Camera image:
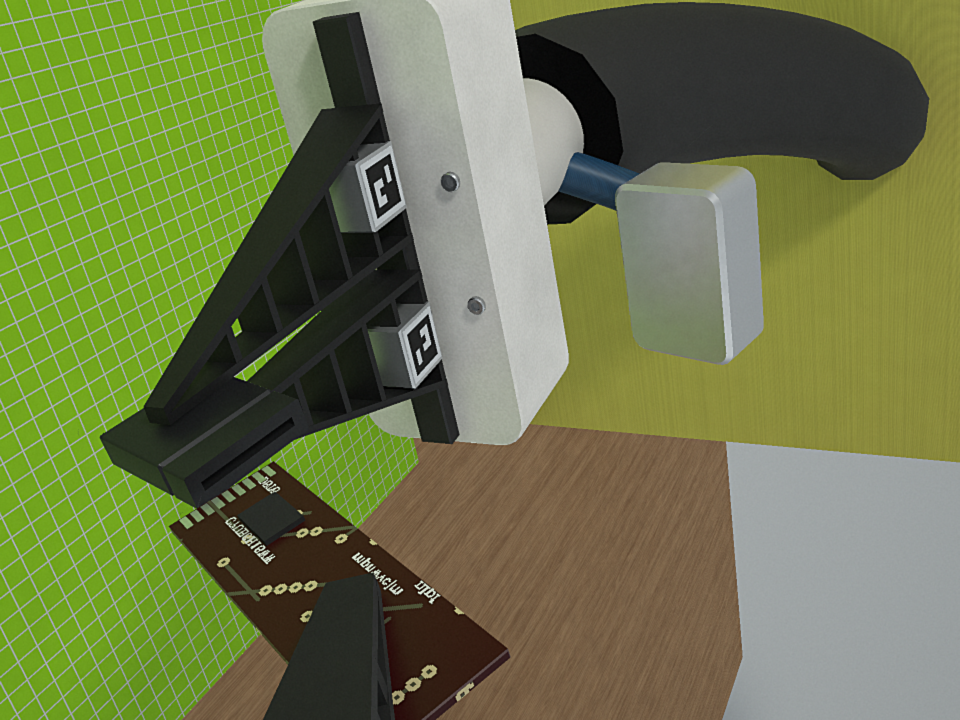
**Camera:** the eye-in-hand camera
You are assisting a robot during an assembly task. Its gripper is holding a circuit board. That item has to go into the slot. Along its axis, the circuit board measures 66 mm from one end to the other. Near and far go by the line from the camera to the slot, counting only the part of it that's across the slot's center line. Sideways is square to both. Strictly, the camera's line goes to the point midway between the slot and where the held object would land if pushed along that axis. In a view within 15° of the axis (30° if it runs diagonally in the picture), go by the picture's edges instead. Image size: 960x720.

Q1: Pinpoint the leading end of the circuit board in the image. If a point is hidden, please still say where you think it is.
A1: [223, 495]
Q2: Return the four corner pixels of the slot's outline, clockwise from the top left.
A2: [201, 482], [291, 416], [294, 425], [205, 491]
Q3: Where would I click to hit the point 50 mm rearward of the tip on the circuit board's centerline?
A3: [375, 640]
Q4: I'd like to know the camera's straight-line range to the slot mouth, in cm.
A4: 17.4 cm
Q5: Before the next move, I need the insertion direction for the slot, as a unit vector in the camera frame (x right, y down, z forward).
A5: [-0.74, -0.20, 0.64]
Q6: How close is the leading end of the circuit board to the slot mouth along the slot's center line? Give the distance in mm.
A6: 4.1 mm
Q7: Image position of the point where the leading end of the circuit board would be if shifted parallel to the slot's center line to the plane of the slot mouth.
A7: [210, 489]
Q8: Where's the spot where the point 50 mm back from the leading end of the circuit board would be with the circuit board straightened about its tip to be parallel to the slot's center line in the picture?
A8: [430, 599]
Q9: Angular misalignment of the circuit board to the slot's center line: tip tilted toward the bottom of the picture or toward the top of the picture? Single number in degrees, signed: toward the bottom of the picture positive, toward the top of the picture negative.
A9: -9
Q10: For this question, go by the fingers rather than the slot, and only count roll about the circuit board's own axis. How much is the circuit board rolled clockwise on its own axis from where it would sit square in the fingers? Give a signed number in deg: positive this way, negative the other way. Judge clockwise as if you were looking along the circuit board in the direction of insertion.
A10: -2
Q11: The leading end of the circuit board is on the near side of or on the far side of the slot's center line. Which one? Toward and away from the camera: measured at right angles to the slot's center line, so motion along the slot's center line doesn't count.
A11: Near side
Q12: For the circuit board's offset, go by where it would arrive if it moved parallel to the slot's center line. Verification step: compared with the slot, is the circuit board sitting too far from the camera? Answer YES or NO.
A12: NO
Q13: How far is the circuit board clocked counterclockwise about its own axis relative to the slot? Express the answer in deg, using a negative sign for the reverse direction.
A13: 1
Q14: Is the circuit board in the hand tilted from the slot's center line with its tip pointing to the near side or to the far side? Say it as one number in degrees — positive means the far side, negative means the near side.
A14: 7
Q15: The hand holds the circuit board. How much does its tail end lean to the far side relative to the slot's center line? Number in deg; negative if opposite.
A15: -7
